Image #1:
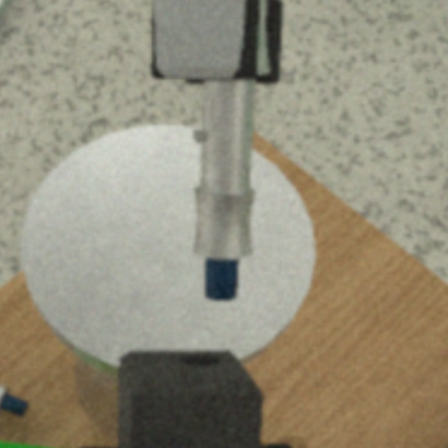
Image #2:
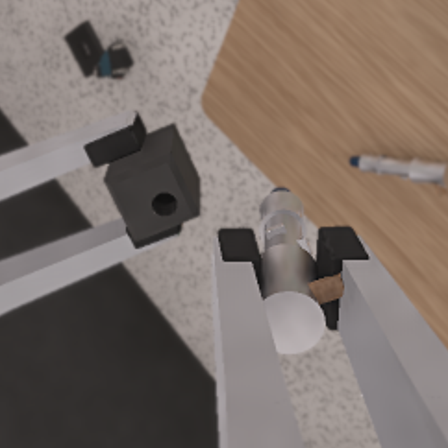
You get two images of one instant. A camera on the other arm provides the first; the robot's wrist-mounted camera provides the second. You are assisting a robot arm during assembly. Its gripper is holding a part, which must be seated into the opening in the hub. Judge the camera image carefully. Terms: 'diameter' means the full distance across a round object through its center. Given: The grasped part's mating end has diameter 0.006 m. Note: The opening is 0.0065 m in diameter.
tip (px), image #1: (220, 296)
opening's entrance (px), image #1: (199, 359)
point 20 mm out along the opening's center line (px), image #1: (204, 230)
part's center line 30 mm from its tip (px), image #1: (227, 128)
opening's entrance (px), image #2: (164, 204)
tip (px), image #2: (280, 197)
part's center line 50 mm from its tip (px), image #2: (287, 300)
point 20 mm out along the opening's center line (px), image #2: (160, 238)
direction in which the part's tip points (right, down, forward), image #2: [0.06, -0.33, 0.94]
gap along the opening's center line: 3 mm
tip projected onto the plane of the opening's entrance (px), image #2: (279, 192)
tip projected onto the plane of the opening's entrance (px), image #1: (220, 315)
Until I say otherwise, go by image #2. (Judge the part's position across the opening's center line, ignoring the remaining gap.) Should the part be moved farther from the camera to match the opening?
Yes
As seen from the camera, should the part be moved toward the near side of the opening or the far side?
far
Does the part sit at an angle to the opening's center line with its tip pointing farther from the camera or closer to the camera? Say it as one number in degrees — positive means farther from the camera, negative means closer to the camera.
-1
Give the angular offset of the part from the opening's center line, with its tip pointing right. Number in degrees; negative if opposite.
4
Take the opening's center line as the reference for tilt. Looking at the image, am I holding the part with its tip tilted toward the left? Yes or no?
No
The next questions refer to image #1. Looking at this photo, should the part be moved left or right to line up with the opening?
It should be moved left.
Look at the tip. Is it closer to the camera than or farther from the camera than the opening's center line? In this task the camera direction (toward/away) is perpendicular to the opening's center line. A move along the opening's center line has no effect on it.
farther
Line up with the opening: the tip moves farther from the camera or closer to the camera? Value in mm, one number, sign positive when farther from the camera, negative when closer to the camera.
-29
